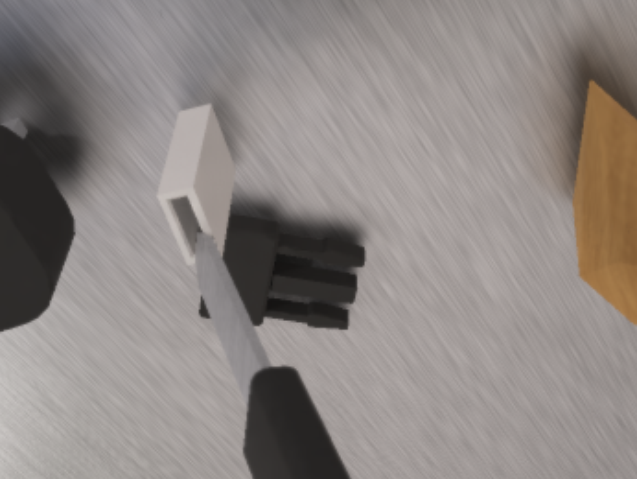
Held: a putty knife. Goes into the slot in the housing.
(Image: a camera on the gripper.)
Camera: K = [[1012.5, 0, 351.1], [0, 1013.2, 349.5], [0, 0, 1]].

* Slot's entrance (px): (190, 227)
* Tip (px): (198, 246)
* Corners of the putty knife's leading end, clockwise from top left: (197, 232), (201, 231), (199, 261), (195, 261)
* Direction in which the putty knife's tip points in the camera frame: [-0.32, -0.54, 0.78]
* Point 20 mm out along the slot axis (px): (179, 279)
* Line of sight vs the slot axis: 33.7°
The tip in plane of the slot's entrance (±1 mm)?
Yes
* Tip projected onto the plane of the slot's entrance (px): (198, 244)
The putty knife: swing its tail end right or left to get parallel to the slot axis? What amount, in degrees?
Left, 16.1°
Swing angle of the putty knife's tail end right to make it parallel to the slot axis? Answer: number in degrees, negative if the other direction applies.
-16.1
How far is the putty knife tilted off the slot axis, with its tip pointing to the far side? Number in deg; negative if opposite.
9.4
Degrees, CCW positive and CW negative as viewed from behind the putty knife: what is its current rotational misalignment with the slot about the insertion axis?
-23.7°
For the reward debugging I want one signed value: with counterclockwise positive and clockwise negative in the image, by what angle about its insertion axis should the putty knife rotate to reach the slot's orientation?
23.7°
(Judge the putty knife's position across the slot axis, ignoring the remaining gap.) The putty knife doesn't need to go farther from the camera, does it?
No, it doesn't.
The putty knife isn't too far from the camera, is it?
Yes, it is.
